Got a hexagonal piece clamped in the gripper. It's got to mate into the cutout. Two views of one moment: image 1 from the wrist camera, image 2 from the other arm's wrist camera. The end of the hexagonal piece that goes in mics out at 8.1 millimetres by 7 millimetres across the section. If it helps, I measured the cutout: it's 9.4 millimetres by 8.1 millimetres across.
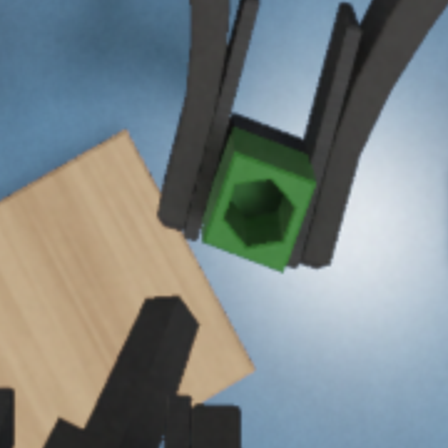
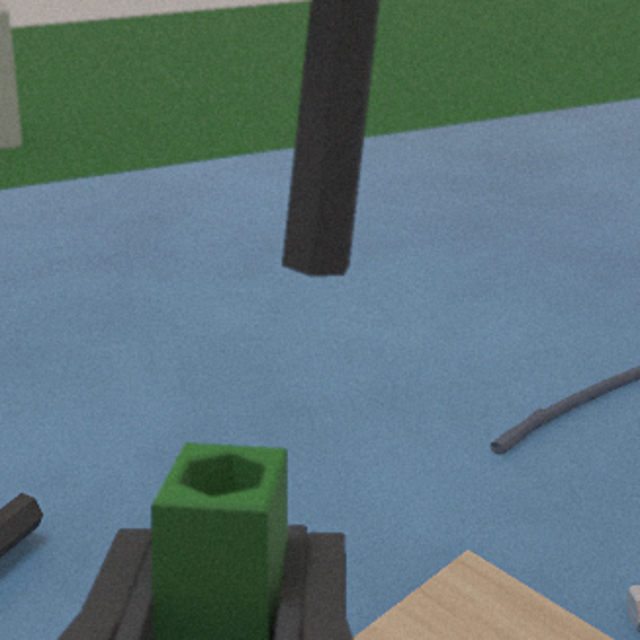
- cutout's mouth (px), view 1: (259, 213)
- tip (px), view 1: (166, 326)
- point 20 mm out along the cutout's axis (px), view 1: (264, 266)
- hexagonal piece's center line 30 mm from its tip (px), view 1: (121, 439)
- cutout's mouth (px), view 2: (223, 471)
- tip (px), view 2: (315, 266)
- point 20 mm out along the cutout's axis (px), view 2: (222, 278)
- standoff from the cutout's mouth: 18 mm
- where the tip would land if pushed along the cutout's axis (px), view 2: (315, 426)
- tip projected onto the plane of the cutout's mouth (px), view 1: (171, 272)
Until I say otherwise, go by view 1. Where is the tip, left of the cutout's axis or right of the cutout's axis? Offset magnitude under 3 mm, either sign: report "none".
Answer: left
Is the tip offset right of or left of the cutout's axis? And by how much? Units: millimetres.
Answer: left, 11 mm
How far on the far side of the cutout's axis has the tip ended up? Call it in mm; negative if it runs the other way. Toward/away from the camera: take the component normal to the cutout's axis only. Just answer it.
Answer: 8
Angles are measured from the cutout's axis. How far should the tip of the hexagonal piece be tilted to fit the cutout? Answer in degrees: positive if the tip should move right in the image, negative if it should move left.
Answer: -6°
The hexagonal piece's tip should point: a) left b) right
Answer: a
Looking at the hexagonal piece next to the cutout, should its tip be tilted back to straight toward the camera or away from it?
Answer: Its tip should be tilted back toward the camera.
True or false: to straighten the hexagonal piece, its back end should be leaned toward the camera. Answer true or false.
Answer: false
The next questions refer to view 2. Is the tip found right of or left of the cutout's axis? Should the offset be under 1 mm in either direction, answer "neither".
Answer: right
